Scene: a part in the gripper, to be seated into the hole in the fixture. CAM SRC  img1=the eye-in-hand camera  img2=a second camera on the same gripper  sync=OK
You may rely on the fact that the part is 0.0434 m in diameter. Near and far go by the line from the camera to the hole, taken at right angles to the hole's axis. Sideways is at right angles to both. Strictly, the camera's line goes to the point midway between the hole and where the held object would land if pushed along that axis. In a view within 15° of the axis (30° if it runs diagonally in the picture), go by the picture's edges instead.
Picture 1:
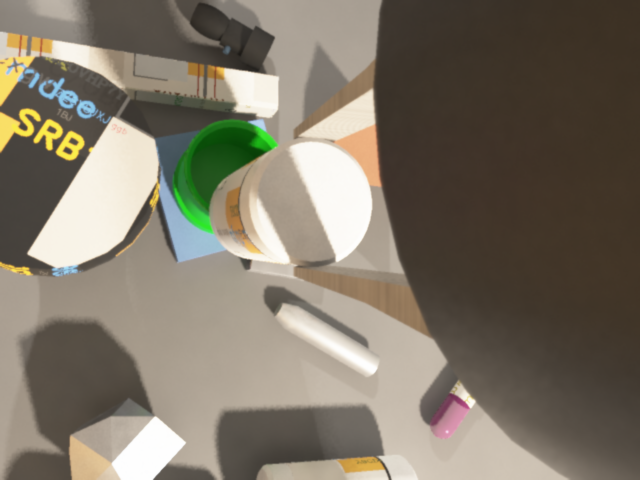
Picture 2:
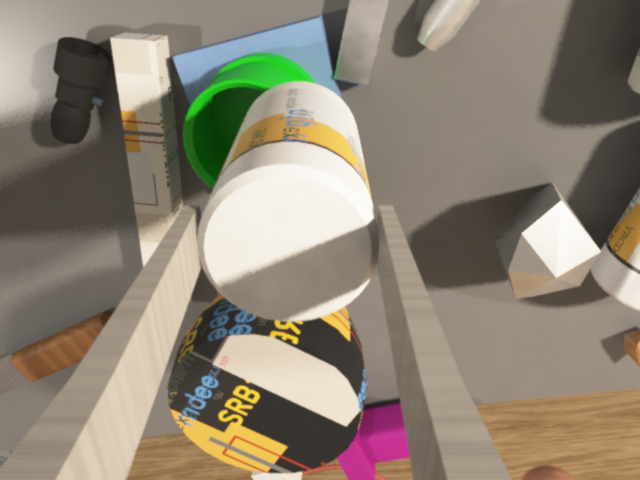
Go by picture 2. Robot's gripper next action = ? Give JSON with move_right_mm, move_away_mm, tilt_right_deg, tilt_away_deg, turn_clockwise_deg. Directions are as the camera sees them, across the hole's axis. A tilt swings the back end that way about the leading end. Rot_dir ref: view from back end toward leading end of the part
{"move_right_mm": -17.1, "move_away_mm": 16.9, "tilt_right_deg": -5, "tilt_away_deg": 4, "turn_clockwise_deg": 0}
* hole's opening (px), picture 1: (237, 169)
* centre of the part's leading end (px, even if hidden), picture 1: (253, 213)
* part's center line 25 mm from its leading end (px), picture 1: (267, 211)
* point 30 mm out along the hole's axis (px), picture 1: (250, 154)
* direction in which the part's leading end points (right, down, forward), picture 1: [-0.36, 0.00, 0.93]
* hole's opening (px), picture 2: (245, 144)
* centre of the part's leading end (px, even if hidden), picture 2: (300, 138)
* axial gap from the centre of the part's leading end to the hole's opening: 7.8 mm
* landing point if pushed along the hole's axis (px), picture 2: (302, 132)
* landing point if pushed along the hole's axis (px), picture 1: (250, 216)
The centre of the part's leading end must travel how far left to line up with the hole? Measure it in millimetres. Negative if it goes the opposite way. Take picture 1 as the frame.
7.0
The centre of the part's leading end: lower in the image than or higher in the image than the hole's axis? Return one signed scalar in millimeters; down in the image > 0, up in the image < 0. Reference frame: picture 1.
23.0
